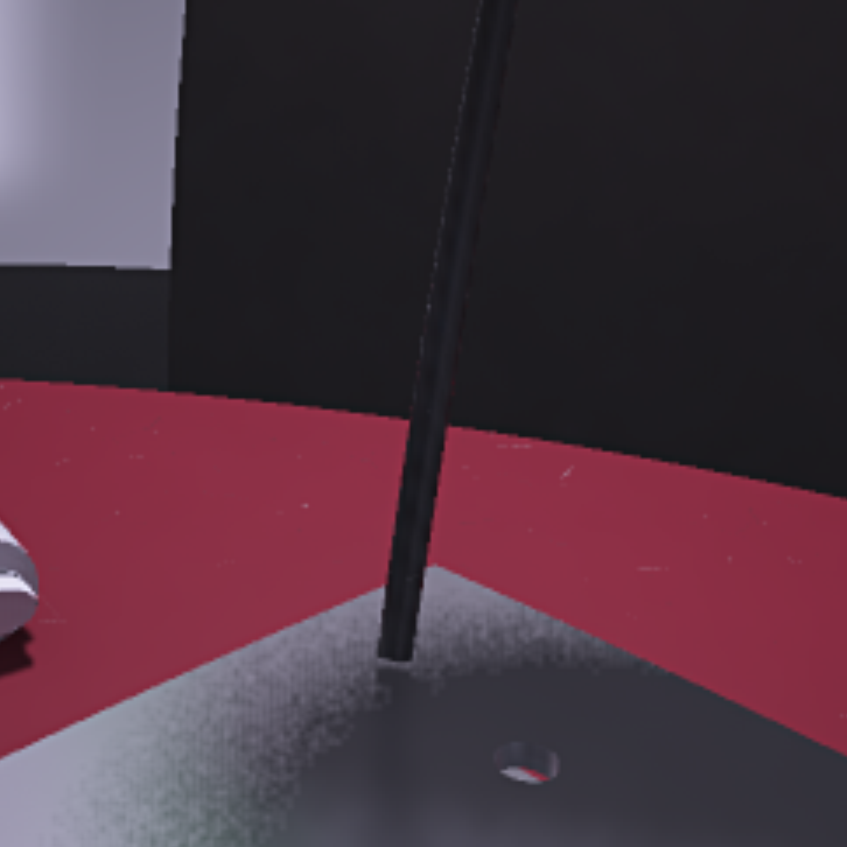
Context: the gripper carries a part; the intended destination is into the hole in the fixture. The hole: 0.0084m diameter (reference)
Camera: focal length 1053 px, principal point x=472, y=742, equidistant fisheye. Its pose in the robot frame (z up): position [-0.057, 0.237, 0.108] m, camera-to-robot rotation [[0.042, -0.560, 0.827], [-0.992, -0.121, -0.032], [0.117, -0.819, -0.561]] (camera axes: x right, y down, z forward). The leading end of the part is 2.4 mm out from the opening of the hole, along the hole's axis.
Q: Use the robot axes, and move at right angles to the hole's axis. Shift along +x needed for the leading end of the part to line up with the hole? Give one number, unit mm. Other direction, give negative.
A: -17
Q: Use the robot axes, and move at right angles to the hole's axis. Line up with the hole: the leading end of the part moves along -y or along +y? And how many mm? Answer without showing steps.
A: -y, 19 mm
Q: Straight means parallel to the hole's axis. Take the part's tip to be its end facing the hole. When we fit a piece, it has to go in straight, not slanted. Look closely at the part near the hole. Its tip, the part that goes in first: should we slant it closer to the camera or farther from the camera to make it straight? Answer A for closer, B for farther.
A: B
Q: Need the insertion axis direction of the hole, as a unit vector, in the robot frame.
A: [0.00, 0.00, -1.00]
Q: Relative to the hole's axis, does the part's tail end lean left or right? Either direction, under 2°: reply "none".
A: none
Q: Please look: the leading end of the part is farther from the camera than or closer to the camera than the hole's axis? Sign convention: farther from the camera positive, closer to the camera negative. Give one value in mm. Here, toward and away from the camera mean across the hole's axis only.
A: 17
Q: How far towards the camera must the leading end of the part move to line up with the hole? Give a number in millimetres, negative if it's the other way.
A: 17
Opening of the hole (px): x=527, y=761
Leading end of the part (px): x=394, y=656
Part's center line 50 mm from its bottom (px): x=450, y=288
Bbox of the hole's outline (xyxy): [493, 742, 560, 781]
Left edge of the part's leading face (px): x=376, y=654
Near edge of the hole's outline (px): x=526, y=781
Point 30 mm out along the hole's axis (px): x=567, y=538
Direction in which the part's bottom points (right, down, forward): [-0.15, 0.94, 0.30]
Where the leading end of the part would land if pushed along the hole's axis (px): x=392, y=672
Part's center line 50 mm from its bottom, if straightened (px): x=431, y=288
